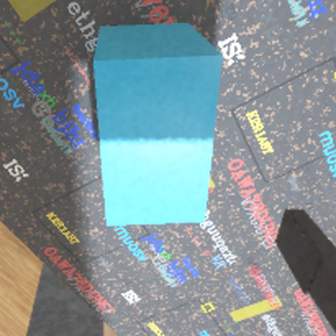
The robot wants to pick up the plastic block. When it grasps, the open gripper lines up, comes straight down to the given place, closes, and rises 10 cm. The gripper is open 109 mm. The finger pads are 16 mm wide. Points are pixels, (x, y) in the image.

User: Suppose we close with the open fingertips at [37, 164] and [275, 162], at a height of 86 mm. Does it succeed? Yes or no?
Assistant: No
